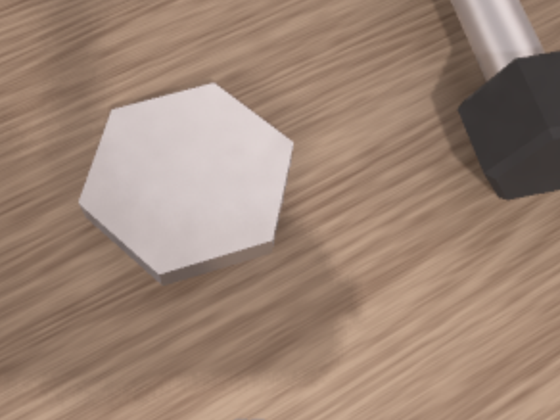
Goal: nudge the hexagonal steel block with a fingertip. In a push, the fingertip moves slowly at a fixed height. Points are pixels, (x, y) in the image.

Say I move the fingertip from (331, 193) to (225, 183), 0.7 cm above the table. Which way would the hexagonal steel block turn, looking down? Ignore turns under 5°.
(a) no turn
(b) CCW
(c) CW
a
